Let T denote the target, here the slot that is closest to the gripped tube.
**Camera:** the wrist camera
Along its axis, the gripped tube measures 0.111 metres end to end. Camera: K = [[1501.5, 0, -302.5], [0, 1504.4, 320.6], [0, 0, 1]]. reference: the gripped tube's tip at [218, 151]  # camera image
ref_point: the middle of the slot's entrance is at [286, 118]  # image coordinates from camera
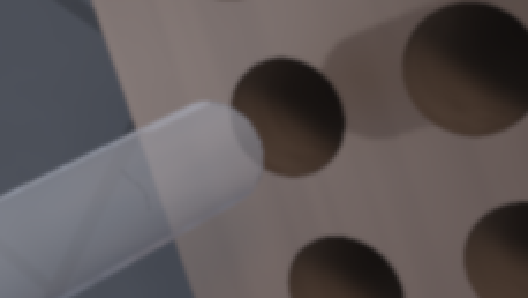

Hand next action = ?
It's lined up and straight, so slide it straight in.
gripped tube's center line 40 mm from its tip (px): [12, 259]
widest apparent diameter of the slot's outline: 125 px
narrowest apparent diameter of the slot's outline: 110 px
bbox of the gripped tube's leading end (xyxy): [175, 104, 262, 197]
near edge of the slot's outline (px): [337, 91]
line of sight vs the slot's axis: 34 degrees
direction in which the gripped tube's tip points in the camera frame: [0.75, -0.36, 0.55]
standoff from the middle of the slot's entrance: 15.0 mm
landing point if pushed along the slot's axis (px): [283, 117]
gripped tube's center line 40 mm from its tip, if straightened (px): [12, 259]
